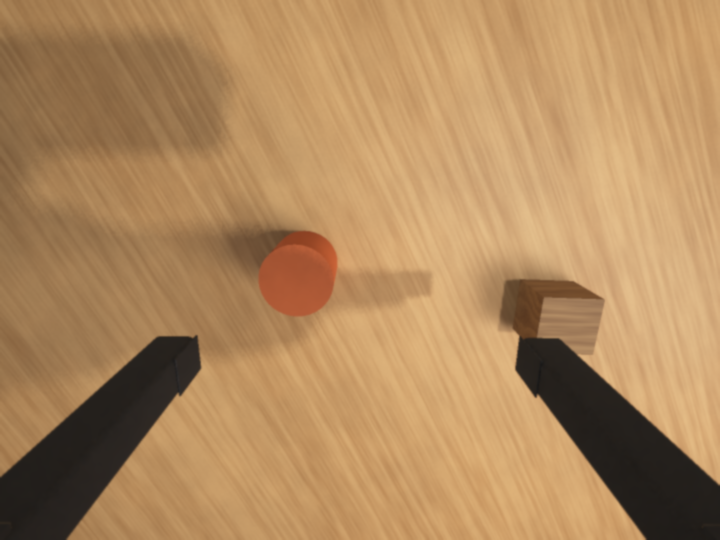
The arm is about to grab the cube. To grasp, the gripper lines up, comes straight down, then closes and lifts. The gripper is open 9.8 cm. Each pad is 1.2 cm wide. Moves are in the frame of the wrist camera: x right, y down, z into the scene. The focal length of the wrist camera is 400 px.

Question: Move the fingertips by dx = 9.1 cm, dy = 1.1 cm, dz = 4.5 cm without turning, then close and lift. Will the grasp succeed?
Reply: No.

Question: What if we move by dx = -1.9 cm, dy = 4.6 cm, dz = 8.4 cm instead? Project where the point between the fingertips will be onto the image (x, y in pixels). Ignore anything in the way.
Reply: [322, 408]

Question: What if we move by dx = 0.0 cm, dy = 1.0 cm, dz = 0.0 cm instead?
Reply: [358, 386]
